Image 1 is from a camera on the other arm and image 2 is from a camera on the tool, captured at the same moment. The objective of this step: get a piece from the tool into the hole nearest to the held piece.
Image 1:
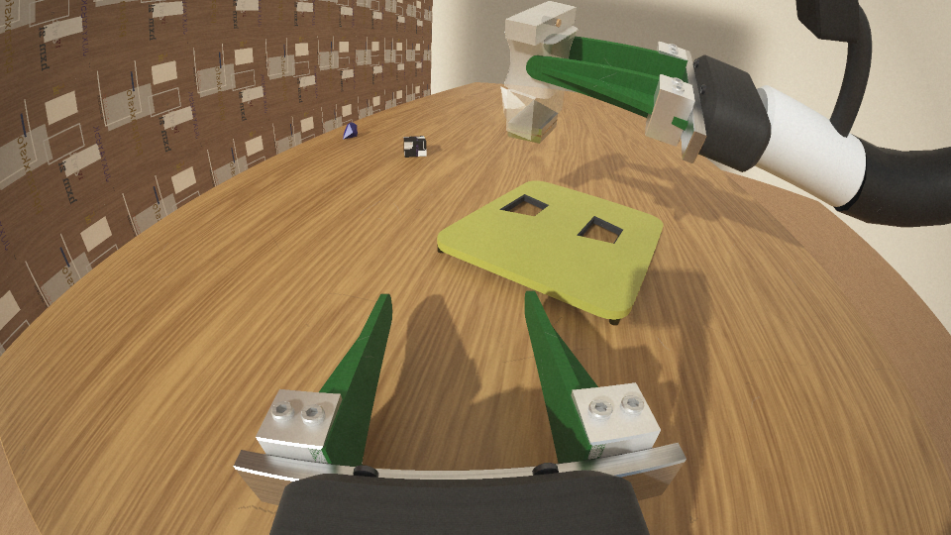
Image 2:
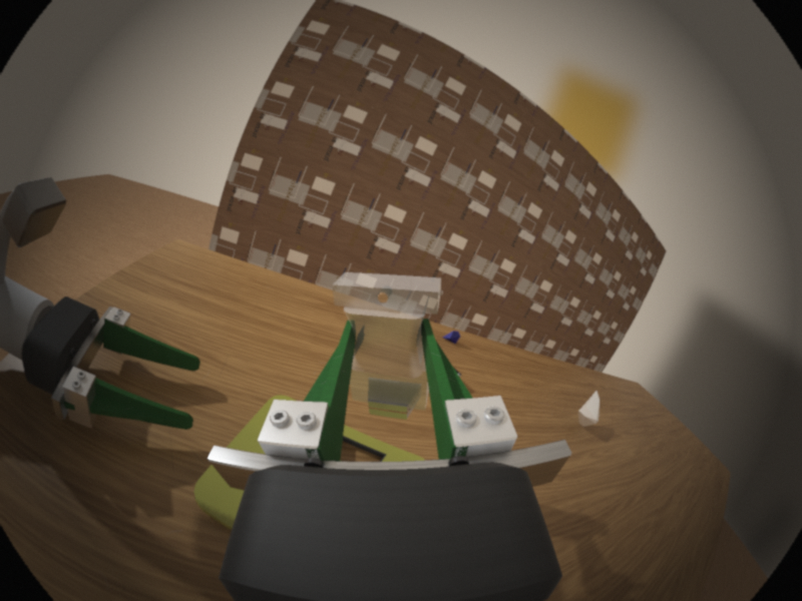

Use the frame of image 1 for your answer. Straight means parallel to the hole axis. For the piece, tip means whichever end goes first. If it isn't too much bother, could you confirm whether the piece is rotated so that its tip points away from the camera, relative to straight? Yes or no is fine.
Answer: Yes
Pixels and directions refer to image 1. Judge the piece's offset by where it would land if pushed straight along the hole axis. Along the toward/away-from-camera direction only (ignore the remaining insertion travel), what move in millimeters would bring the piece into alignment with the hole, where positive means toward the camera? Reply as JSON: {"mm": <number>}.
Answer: {"mm": 2.2}
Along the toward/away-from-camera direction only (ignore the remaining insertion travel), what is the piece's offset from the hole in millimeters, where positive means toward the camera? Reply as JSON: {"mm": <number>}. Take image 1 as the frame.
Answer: {"mm": -2.2}
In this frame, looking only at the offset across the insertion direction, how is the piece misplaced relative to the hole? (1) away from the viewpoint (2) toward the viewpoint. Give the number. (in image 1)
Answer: 1
